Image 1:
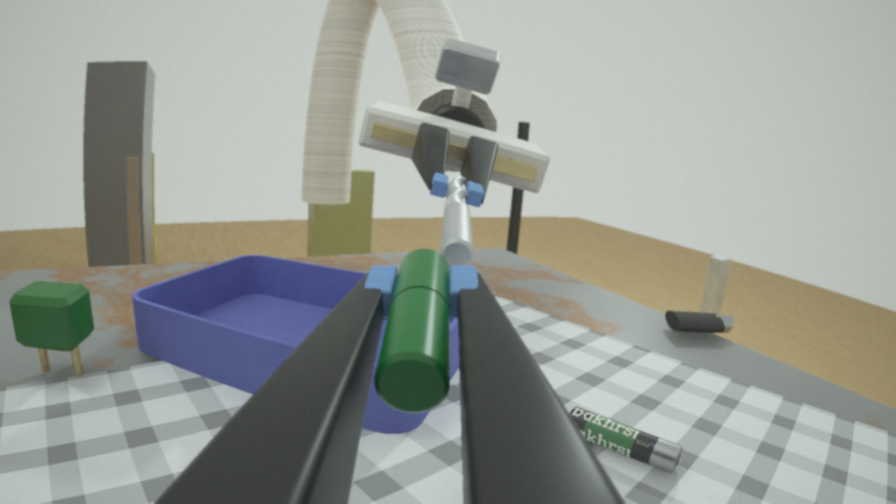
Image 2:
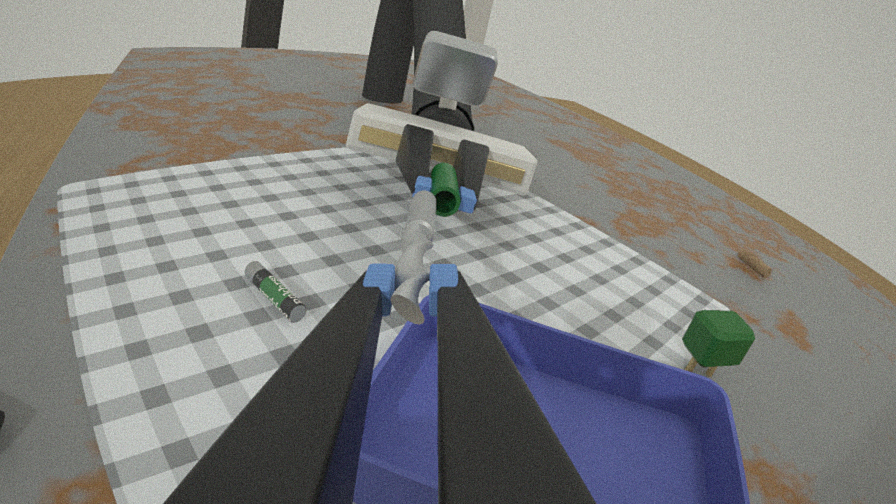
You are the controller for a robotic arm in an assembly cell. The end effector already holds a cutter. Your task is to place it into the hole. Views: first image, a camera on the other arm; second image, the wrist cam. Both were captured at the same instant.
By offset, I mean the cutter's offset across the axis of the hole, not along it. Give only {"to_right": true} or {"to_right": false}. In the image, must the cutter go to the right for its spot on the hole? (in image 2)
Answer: {"to_right": true}
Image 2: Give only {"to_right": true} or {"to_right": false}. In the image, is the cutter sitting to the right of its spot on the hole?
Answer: {"to_right": false}
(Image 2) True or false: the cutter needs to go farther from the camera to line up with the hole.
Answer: True
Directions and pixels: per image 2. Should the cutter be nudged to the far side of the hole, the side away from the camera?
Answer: Yes
